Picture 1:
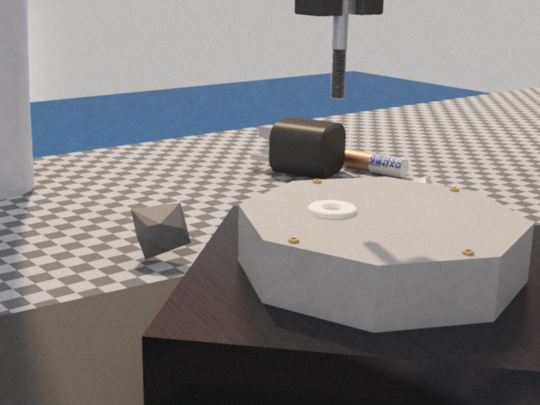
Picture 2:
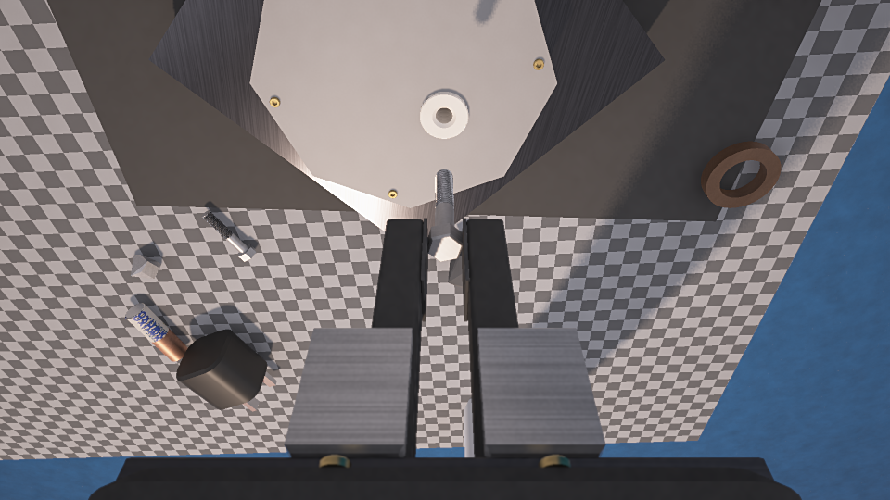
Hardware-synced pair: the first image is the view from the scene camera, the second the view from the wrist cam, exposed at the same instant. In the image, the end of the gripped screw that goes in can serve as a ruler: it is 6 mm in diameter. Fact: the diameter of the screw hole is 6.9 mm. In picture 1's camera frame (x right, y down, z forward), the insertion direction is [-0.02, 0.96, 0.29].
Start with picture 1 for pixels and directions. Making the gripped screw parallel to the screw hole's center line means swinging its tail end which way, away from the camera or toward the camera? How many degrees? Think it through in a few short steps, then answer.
If it were straight, the gripped screw would be seen about 81° from end-on
It's seen about 80° from end-on
Its tail end leans 81 - 80 = 1° toward the camera, so its tip points away from the camera
Answer: away, 1°
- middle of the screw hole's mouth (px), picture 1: (332, 206)
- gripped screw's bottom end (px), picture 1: (337, 98)
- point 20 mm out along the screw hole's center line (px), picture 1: (334, 159)
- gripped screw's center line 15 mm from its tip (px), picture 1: (339, 59)
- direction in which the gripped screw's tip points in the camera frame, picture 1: [-0.02, 0.96, 0.29]
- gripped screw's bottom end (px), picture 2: (444, 176)
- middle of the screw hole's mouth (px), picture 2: (444, 117)
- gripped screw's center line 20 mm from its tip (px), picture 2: (444, 211)
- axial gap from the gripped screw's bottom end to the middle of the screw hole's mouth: 44.6 mm
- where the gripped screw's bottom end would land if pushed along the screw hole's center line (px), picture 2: (444, 116)
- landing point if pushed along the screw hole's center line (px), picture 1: (333, 206)
